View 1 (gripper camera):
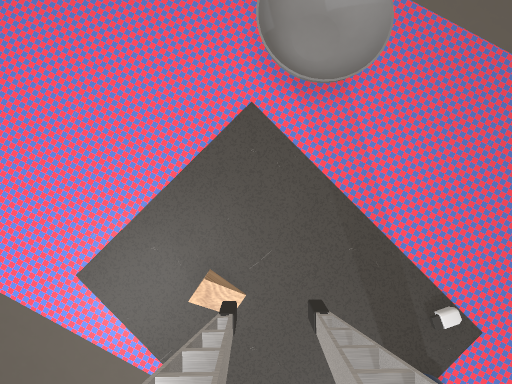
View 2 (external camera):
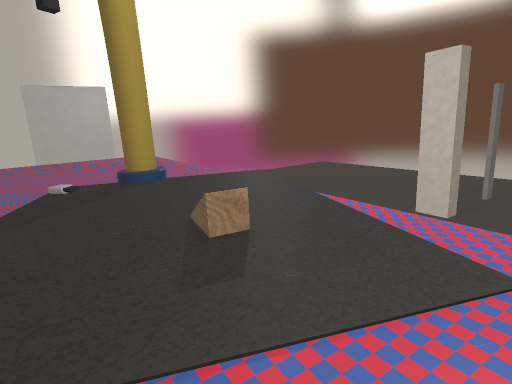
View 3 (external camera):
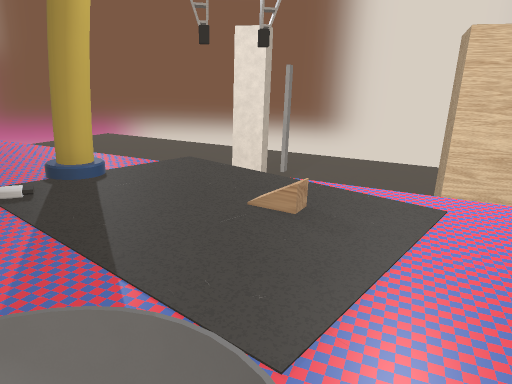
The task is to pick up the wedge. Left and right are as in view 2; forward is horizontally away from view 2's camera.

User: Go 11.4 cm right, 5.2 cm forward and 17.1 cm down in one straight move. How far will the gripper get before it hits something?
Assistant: All the way
